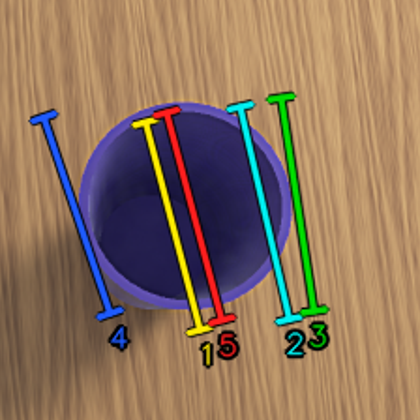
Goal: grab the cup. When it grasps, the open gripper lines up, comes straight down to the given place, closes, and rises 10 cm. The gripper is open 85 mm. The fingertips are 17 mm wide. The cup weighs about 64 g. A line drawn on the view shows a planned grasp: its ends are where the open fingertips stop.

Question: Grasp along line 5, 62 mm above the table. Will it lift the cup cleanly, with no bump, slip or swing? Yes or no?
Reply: Yes
